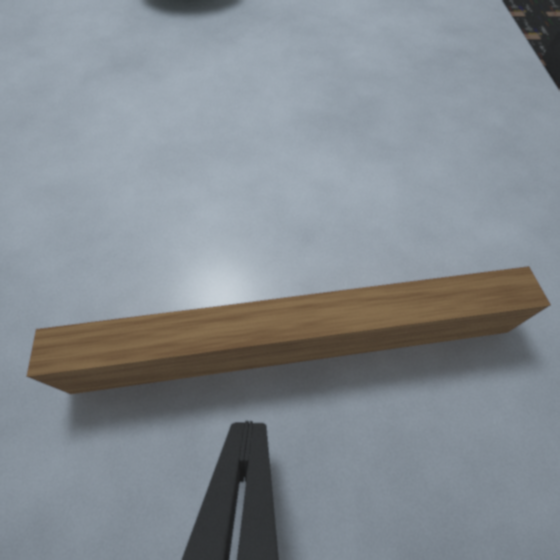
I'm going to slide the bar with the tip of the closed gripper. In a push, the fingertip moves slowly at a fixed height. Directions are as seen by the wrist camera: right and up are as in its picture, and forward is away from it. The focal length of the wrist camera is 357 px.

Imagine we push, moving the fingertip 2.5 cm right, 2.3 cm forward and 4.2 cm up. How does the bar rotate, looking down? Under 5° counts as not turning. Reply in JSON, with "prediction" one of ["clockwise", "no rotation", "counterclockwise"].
{"prediction": "no rotation"}

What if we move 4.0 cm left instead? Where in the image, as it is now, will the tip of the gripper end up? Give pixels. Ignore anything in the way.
(130, 430)
